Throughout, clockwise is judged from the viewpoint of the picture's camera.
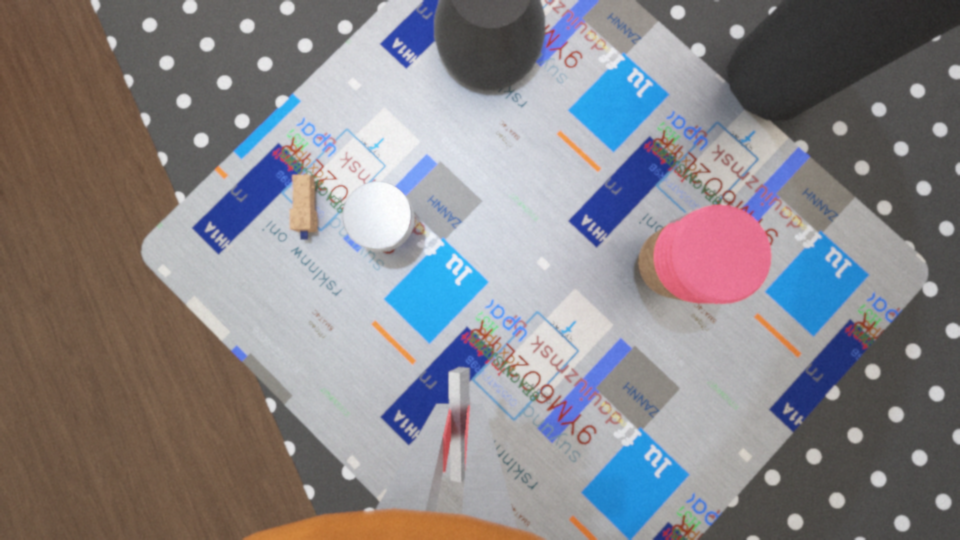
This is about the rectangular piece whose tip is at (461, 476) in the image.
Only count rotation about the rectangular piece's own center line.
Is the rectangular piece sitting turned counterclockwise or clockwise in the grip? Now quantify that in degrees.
clockwise, 25 degrees

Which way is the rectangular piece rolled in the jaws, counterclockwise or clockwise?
clockwise
